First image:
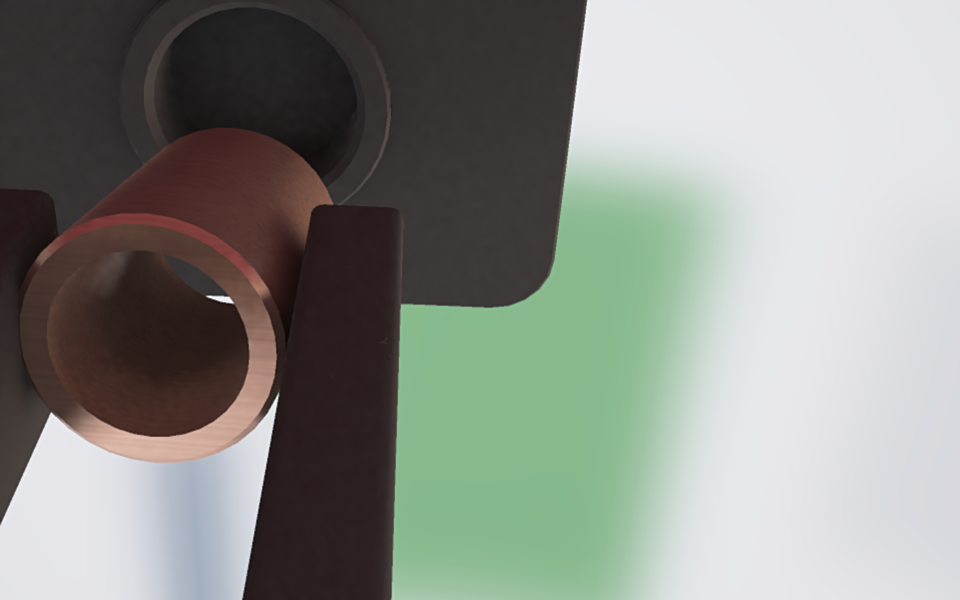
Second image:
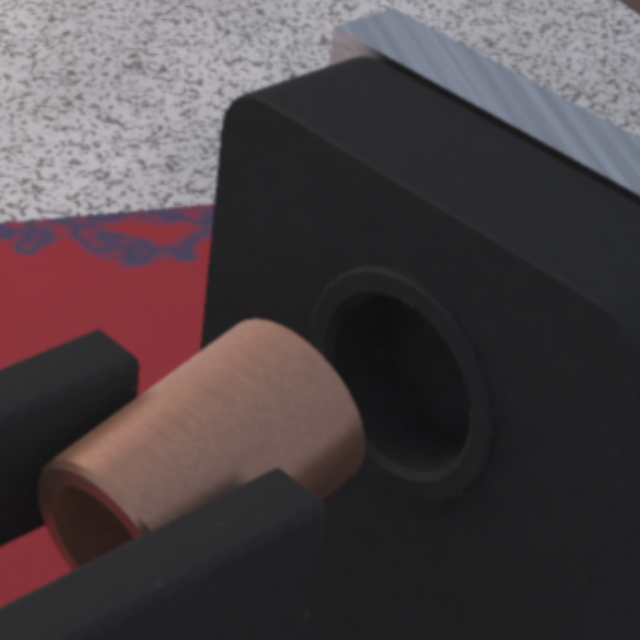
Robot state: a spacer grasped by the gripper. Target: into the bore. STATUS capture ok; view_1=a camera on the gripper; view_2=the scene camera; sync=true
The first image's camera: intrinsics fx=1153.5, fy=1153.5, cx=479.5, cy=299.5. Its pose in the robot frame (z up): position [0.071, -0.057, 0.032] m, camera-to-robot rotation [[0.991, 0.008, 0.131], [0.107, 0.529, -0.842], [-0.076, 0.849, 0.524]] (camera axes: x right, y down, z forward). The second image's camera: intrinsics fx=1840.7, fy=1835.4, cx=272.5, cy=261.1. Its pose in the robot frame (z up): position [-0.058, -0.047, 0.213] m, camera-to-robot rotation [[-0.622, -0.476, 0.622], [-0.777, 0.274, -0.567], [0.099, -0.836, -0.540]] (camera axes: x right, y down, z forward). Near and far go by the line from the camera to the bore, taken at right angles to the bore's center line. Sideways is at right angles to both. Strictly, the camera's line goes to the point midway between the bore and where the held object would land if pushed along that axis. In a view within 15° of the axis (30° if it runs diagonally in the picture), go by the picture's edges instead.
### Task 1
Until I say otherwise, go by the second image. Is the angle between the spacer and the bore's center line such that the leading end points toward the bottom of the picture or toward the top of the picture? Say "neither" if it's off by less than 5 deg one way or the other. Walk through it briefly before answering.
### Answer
Leading end at [293, 400]
20 mm back along its center line: [166, 499]
If it were straight, that would be at [155, 467]
The difference has a component of 34.2 px toward the bottom of the picture
At about 9.46 px/mm, that's 34.2 / 9.46 = 3.6 mm
Its rear end leans asin(3.6 / 20) = 10° that way, so its leading end points toward the top of the picture
Answer: up
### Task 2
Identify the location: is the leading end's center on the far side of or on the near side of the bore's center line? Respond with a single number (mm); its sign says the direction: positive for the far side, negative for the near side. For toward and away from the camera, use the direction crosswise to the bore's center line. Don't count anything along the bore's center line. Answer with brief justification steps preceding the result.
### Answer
The second image: leading end at [293, 400], bore at [394, 387]
The first image: leading end at [234, 231], bore at [255, 109]
Let g be the gap along the axis, d the offset away from the second image's camera, and s the offset downward in the second image
s ≈ -3.8 mm
In the second image it looks 10.8 mm out along the axis: 0.78 g + 0.63 d + 0.01 s = 10.8
In the first image it looks 12.3 mm out along the axis: 0.4 g - 0.84 d - 0.37 s = 12.3
Solving: g = 17.6 mm, d = -4.6 mm
Answer: -4.6
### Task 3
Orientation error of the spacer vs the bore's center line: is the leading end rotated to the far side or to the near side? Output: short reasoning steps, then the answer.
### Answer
If it were straight, the spacer would be seen about 54° from end-on
It's seen about 59° from end-on
Its rear end leans 59 - 54 = 5° to the far side, so its leading end points to the near side
Answer: near side
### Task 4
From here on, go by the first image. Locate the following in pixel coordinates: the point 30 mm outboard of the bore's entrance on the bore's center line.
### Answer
[214, 239]
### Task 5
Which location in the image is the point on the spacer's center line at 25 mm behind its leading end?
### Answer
[163, 325]
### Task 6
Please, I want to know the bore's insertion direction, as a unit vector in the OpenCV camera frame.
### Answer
[-0.04, -0.53, 0.85]
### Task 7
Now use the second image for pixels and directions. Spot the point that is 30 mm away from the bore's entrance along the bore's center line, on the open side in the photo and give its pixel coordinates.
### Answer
[205, 481]
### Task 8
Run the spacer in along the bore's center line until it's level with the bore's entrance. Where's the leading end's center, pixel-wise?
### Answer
[402, 348]
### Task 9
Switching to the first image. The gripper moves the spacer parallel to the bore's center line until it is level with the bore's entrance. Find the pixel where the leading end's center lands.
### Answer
[255, 157]
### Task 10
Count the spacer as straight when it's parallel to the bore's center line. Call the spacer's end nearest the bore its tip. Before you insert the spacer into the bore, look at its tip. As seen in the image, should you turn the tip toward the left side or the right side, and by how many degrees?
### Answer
The left side, 8 degrees
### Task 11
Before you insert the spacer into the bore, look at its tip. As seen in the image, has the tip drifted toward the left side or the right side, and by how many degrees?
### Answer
The right side, 8 degrees
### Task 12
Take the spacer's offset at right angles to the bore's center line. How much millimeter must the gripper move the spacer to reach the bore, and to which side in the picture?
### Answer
1.5 mm to the left
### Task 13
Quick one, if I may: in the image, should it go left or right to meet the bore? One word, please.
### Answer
left
